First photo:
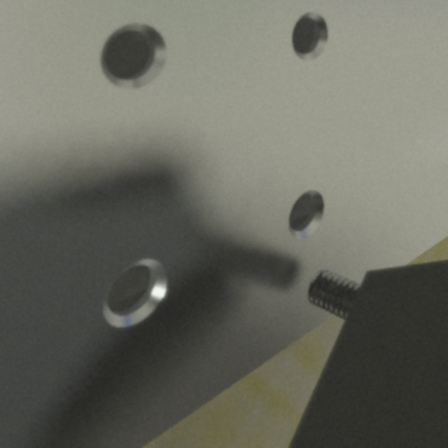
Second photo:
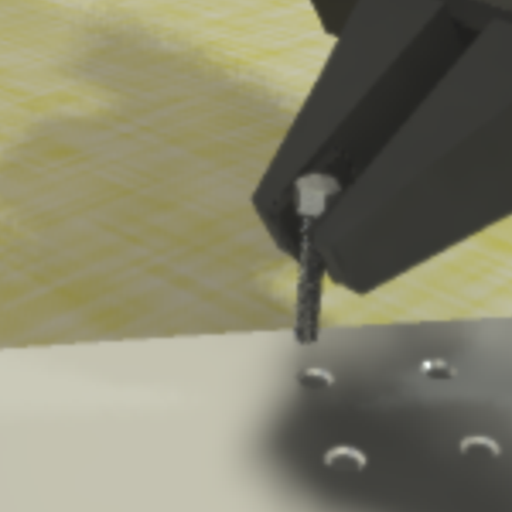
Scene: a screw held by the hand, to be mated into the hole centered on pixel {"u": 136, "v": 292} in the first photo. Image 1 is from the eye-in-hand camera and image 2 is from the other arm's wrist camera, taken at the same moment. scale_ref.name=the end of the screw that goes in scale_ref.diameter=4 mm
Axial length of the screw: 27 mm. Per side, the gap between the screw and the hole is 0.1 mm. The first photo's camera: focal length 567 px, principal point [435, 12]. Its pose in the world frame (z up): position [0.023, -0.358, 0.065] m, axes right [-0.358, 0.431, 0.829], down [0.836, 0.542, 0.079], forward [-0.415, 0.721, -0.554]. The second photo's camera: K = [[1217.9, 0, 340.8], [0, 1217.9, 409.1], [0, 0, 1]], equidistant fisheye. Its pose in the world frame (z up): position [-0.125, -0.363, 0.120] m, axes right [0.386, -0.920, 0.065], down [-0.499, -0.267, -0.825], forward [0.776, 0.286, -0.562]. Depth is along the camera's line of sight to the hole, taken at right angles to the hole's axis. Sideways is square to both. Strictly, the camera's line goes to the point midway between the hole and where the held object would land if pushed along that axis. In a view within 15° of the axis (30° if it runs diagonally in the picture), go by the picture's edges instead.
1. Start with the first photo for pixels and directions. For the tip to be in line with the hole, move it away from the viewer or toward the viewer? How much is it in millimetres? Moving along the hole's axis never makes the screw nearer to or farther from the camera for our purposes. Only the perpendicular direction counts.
toward, 19.9 mm

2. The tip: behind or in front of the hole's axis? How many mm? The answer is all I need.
behind, 19.9 mm

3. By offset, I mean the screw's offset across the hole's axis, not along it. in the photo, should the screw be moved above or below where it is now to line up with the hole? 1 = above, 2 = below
2

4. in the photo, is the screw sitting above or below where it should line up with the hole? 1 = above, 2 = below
1
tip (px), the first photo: [319, 286]
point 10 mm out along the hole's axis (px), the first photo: [205, 337]
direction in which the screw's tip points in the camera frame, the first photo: [-0.82, -0.05, 0.57]
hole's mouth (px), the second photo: [438, 369]
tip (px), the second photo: [305, 339]
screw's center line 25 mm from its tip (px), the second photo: [317, 196]
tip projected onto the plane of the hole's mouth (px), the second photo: [304, 351]
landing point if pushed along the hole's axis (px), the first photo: [304, 279]

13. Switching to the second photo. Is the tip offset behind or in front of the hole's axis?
behind
